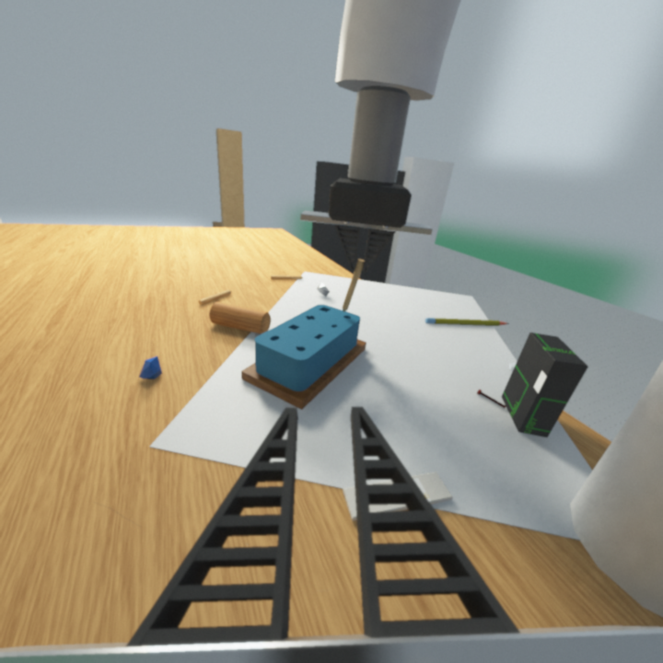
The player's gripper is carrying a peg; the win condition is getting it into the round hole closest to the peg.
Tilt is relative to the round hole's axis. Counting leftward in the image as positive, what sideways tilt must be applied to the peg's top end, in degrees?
10.9°
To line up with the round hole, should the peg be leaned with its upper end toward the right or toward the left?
Its upper end should be leaned toward the left.
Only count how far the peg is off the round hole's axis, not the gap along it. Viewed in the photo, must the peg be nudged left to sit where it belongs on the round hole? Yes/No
No
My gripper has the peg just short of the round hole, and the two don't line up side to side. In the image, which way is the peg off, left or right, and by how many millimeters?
Left, 4.8 mm
